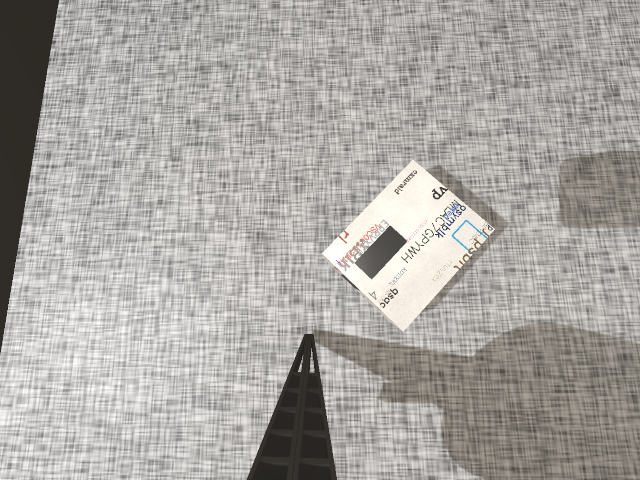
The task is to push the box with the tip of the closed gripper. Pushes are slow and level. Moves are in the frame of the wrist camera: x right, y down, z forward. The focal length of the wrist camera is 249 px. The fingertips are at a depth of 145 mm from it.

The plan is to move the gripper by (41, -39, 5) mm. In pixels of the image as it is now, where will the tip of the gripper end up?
(378, 270)

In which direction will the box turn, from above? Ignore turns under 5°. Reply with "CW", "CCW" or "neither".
neither
